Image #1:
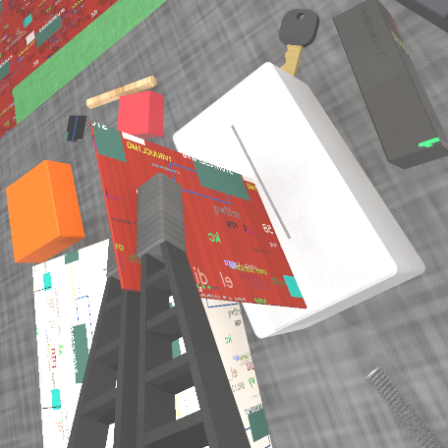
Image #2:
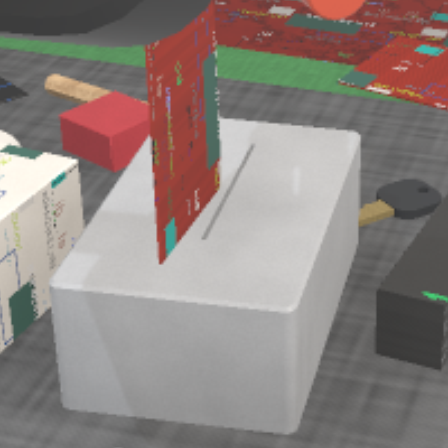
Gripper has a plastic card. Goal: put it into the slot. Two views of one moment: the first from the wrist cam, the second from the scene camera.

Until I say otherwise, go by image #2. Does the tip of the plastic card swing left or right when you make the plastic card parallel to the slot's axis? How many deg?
0 deg
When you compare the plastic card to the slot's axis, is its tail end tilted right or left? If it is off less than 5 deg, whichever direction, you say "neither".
neither
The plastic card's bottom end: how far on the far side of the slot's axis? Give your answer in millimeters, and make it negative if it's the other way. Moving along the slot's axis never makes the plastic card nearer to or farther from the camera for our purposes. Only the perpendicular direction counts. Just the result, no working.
-23.8
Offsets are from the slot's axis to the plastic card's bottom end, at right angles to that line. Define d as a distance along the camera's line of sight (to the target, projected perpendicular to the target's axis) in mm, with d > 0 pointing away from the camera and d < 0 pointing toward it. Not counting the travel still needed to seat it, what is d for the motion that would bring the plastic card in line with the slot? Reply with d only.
23.8
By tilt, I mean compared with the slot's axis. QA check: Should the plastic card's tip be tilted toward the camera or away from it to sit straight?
The tip should be tilted 9° away from the camera.
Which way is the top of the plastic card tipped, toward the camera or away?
away
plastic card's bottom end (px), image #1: [276, 238]
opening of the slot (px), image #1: [258, 177]
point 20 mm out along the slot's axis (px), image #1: [233, 171]
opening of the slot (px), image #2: [230, 189]
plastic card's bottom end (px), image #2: [192, 222]
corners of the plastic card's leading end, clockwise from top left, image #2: [217, 187], [220, 187], [164, 262], [160, 261]
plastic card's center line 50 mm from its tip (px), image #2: [182, 31]
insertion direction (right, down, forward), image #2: [-0.05, 0.87, 0.49]
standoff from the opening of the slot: 4.0 mm
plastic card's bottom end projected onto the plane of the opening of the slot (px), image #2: [193, 235]
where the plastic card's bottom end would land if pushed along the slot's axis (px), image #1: [281, 238]
